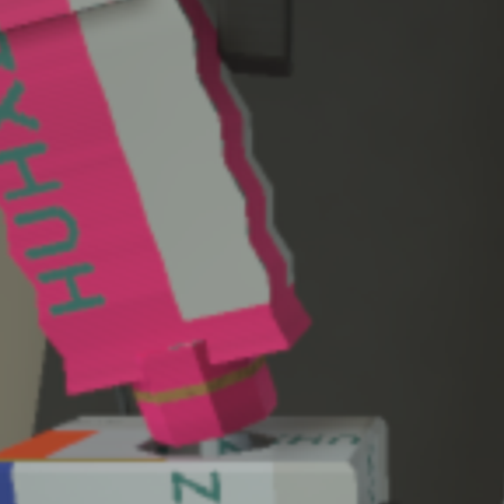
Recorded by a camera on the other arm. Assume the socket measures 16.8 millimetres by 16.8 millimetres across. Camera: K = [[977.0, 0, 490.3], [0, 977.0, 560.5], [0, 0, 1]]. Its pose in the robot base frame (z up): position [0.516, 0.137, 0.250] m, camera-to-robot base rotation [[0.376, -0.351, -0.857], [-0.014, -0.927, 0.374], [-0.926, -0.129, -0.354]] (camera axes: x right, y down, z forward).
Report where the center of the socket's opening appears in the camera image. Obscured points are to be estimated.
[208, 442]
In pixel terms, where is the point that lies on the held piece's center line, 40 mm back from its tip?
[101, 94]
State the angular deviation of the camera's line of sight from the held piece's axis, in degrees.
76°
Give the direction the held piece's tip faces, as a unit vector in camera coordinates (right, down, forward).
[0.21, 0.88, 0.43]
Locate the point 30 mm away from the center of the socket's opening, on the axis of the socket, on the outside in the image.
[186, 205]
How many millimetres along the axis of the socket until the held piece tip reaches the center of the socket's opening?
3.0 mm
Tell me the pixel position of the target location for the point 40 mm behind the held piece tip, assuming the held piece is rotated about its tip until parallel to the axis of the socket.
[188, 89]
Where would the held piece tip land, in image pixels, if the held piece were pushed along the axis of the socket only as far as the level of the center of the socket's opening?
[219, 444]
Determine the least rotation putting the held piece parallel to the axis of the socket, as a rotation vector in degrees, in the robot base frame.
[-12, 8, 4]
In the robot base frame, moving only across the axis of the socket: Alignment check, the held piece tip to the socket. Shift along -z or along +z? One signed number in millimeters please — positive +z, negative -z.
+1.3
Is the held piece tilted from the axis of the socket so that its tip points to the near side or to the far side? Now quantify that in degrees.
far side, 4°
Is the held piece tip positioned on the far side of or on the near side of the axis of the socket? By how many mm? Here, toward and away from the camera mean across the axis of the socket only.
Unclear from this view: probably between 4.0 mm to the near side and 7.0 mm to the far side. I'd look again from closer, or from another side.
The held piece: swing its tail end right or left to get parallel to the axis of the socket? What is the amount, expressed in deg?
right, 14°
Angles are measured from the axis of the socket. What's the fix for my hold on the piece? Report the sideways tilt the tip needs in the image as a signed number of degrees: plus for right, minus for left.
-14°
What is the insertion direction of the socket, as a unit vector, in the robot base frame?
[-0.60, -0.77, -0.23]
